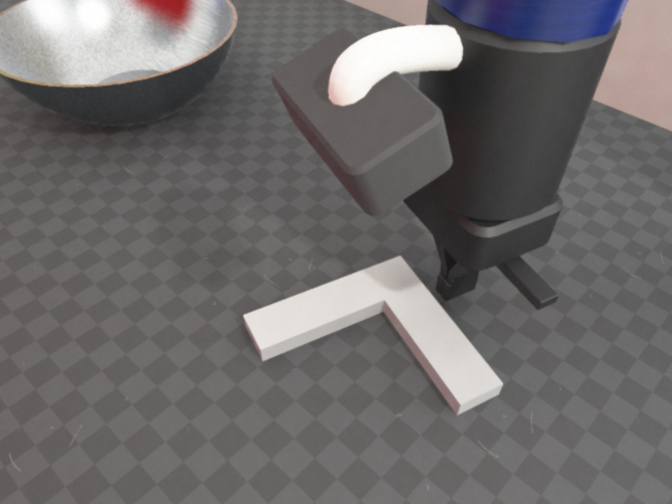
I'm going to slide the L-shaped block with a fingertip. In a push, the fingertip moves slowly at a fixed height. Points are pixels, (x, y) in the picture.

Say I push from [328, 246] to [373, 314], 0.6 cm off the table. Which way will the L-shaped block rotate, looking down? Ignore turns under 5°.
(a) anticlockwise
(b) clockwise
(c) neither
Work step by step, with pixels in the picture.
In the picture, it goes mostly down.
The center of mass is at [378, 321].
The push's line passes through the center of mass.
Pushing down, through the center of mass, slides it with almost no turn.
Answer: c
